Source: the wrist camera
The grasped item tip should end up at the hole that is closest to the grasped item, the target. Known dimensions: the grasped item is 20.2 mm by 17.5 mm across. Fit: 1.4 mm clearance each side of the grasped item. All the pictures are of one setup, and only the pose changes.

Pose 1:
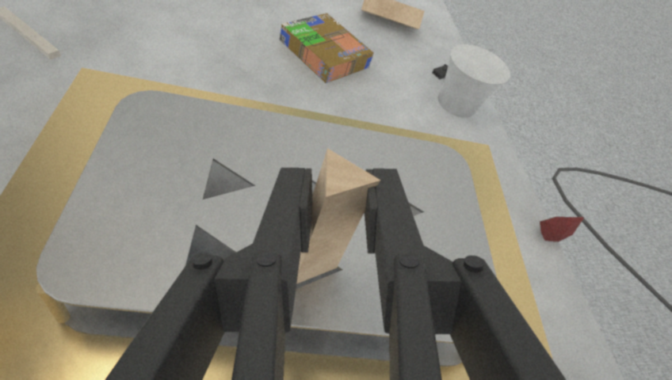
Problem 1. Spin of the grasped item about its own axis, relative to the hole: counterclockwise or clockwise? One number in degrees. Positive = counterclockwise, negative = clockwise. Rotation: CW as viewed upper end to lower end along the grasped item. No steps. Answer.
0
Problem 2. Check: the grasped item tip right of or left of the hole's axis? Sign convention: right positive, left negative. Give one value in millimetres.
0
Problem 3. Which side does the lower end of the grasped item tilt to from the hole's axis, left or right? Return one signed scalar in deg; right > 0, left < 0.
0
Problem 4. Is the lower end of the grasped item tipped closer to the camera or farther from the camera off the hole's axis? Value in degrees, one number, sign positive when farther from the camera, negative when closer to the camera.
0
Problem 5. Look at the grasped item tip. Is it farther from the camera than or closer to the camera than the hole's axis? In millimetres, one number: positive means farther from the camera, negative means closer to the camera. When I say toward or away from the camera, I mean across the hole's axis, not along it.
0
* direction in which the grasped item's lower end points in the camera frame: [-0.23, 0.61, 0.76]

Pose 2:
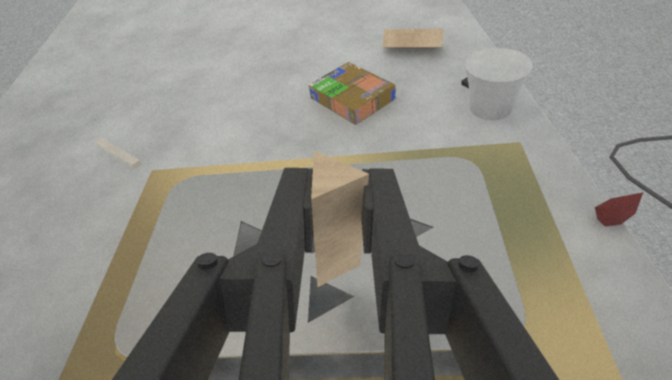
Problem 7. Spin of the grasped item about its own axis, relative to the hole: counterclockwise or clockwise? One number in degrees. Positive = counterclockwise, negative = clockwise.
0
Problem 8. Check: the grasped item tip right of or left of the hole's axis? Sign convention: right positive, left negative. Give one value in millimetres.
+7
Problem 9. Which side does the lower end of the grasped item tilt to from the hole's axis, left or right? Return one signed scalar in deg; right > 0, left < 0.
-5
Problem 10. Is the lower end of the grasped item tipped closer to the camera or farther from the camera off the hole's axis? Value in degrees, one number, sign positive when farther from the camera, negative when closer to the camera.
+6
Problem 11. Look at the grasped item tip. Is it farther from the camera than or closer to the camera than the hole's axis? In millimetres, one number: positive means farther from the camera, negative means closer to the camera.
-2
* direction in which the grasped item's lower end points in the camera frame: [0.00, 0.62, 0.78]

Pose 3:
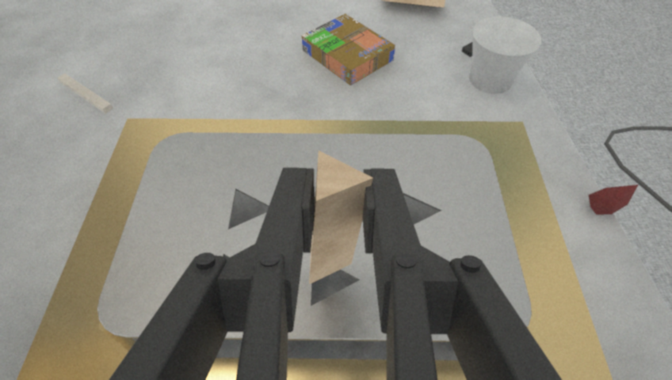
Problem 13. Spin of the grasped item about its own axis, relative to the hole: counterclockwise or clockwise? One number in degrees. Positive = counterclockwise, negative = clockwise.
0
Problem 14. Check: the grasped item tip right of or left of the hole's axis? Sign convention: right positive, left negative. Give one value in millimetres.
-1
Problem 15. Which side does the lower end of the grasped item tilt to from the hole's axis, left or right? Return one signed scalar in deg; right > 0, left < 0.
-5
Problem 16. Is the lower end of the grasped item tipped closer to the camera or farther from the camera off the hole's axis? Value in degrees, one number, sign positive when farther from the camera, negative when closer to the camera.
0
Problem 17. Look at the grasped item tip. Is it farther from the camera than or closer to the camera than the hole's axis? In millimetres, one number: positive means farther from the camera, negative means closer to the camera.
+1
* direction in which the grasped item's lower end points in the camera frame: [-0.09, 0.60, 0.80]

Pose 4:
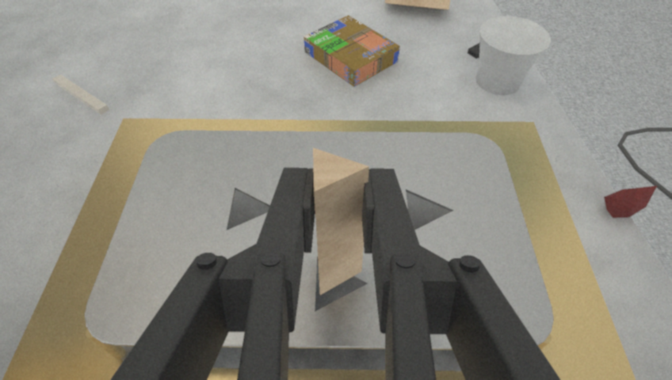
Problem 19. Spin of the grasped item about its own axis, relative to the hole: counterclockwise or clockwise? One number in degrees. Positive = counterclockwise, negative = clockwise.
+4
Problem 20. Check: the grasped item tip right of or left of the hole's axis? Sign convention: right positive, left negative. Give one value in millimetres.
0
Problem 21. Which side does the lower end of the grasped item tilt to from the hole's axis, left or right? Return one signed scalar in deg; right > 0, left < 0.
0
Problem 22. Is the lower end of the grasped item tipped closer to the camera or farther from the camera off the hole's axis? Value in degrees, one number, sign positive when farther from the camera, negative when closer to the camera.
-6
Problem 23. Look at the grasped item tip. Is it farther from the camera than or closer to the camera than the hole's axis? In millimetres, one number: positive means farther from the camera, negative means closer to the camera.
+3
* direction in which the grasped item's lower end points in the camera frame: [0.00, 0.70, 0.72]

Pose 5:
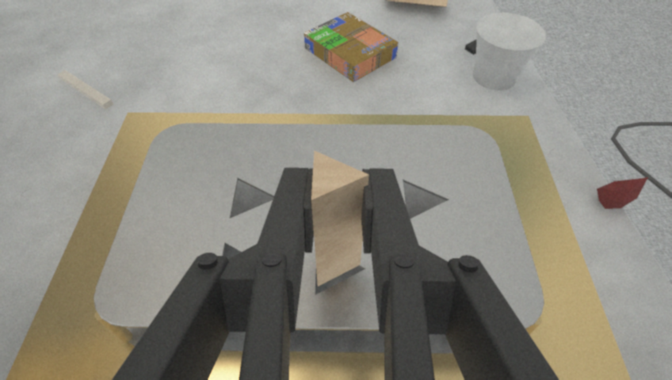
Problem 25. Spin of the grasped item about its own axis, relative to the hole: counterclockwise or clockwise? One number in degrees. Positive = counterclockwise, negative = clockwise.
0
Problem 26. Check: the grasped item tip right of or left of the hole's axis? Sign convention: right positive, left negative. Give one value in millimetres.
0
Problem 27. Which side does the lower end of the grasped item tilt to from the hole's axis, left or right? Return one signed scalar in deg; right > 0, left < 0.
0
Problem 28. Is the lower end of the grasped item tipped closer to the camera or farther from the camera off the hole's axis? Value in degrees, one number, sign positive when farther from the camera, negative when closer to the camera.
0
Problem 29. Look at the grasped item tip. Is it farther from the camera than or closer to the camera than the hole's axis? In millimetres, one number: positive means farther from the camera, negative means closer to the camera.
-1
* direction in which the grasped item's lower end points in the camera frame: [0.00, 0.61, 0.79]

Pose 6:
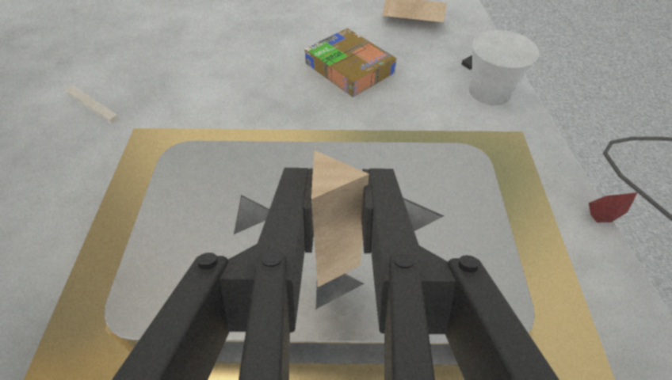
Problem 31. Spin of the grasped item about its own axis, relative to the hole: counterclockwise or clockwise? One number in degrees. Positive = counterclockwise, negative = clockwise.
0
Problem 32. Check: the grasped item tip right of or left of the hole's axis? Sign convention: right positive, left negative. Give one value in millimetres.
0
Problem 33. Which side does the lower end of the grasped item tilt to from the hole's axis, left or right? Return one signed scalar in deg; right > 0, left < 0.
0
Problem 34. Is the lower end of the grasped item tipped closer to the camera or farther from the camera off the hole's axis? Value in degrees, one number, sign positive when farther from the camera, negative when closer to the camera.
0
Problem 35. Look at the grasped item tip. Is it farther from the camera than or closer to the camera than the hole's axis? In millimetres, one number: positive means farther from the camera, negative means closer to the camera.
0
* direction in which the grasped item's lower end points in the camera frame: [0.00, 0.62, 0.78]

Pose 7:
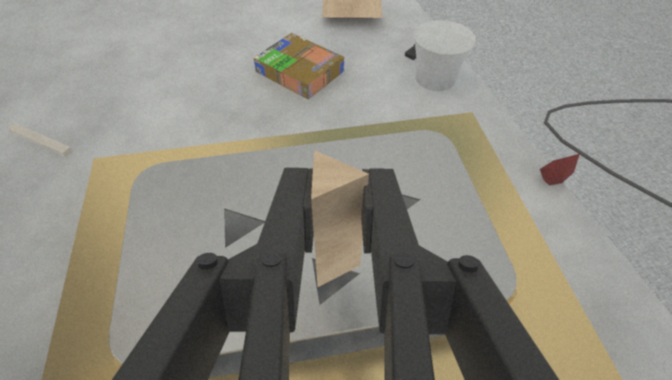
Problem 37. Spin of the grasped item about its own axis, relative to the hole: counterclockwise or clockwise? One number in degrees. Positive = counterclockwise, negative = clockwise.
-11
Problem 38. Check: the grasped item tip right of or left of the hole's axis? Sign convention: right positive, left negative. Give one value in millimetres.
+1
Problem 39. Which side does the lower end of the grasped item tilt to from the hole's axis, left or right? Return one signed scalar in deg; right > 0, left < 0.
0
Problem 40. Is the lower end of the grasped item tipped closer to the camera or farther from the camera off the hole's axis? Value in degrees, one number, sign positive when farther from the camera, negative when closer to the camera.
0
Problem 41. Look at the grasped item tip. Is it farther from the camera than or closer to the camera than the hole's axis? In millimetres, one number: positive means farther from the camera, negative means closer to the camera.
-6
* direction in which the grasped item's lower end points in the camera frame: [0.00, 0.62, 0.78]

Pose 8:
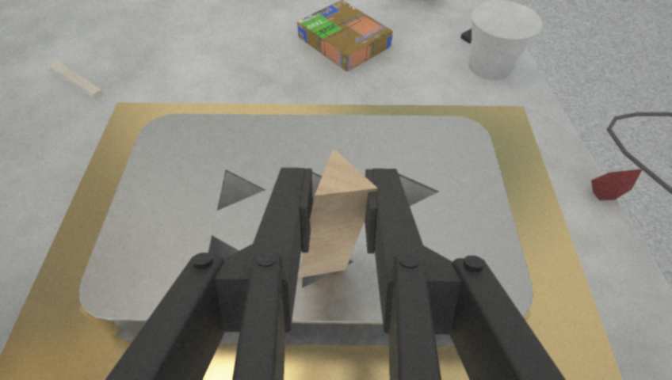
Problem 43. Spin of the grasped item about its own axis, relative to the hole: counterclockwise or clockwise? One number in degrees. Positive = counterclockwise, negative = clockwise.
-15
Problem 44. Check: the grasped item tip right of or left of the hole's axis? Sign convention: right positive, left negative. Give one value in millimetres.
-1
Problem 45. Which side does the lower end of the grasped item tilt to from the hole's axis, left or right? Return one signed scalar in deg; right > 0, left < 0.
-9
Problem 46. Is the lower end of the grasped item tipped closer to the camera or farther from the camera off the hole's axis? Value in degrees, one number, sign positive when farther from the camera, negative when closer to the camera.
+1
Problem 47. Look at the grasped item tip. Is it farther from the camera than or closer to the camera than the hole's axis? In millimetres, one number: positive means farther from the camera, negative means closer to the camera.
-1
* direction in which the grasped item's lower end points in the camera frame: [-0.15, 0.58, 0.80]
